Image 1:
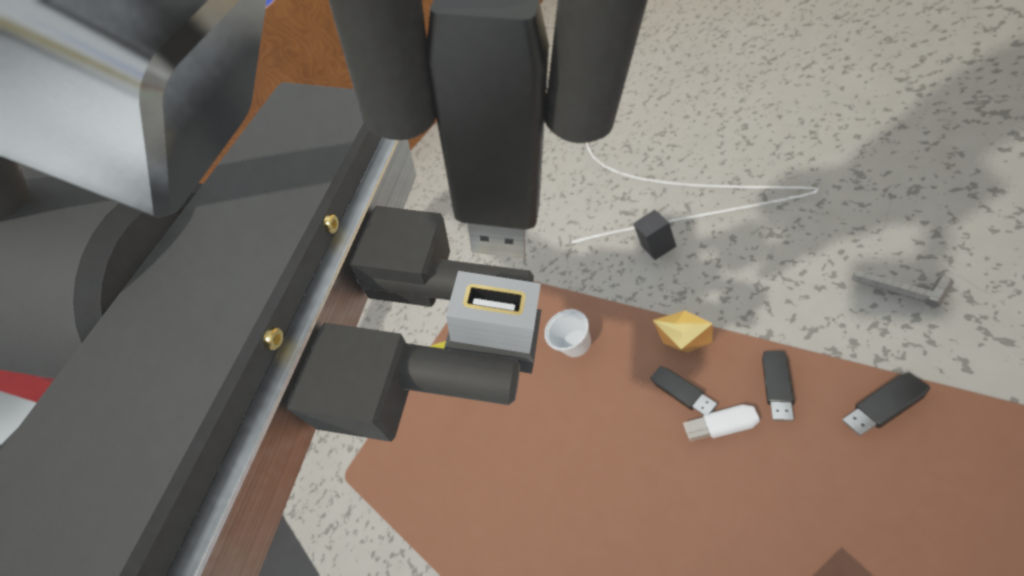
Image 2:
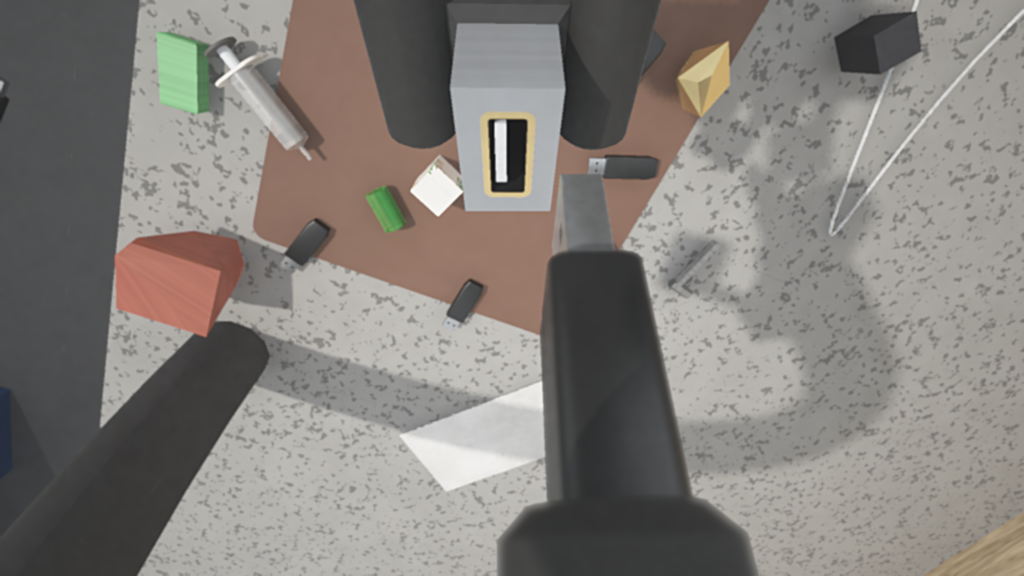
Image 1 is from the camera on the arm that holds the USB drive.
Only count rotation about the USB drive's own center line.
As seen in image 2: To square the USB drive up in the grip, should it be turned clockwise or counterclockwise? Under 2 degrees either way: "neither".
counterclockwise
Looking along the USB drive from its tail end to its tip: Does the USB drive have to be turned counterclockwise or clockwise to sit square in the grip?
counterclockwise
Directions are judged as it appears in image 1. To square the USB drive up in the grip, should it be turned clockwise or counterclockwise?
counterclockwise
